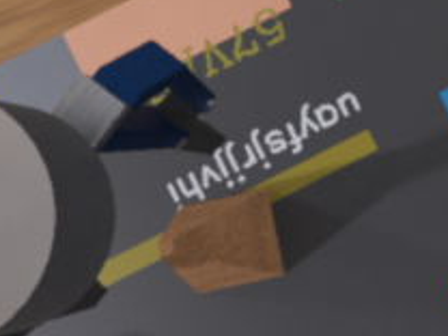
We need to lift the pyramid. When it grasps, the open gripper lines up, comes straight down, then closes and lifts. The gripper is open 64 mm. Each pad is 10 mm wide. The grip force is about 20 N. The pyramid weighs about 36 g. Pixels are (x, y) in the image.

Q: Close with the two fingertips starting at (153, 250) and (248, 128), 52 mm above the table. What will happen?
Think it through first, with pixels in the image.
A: Way in: clear.
The fingers overlap it by 24 mm from their tips.
They meet a corner or a slope.
That's too steep for friction to hold.
Answer: It slips out as the fingers close.
